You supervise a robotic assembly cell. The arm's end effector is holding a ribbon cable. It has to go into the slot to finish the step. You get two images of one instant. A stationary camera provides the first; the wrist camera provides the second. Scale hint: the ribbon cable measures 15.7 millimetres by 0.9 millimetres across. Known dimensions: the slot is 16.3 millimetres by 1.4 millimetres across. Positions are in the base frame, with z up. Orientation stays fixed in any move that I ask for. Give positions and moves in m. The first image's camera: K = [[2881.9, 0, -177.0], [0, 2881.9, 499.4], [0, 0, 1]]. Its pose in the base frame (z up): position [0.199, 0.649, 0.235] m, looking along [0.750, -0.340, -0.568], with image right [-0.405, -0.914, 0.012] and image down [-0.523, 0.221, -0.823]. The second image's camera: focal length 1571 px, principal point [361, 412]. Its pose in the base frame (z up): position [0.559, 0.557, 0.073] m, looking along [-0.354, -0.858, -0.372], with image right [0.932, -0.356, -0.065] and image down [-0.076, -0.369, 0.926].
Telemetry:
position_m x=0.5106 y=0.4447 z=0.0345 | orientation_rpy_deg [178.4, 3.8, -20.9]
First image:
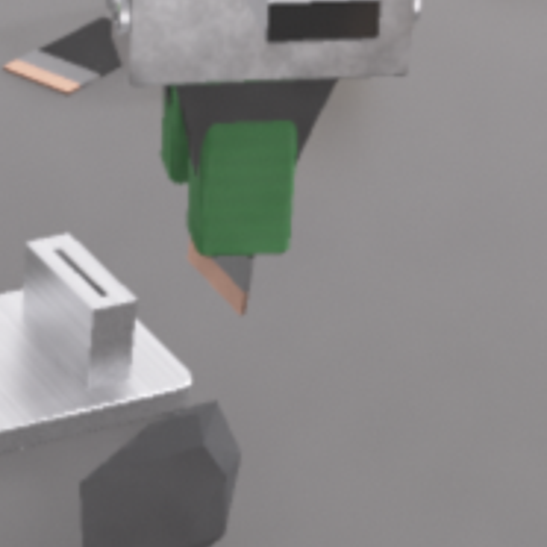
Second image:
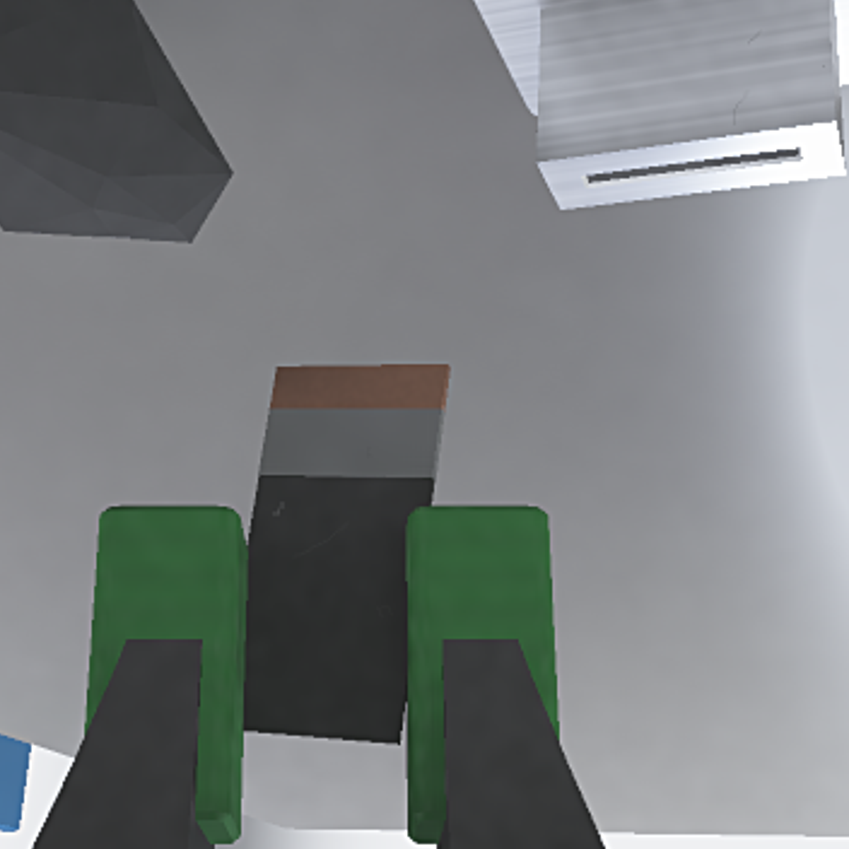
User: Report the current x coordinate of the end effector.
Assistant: 0.5106

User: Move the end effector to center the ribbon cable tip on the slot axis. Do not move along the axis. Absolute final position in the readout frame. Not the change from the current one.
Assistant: x=0.5396 y=0.4510 z=0.0345

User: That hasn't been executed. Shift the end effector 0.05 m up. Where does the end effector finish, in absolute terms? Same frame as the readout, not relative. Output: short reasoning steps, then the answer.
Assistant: Now at x=0.5106 y=0.4447 z=0.0345
Move by x=0.0000 y=0.0000 z=0.0500
x: 0.5106 + 0.0000 = 0.5106
y: 0.4447 + 0.0000 = 0.4447
z: 0.0345 + 0.0500 = 0.0845
=> x=0.5106 y=0.4447 z=0.0845

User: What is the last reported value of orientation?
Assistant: [178.4, 3.8, -20.9]
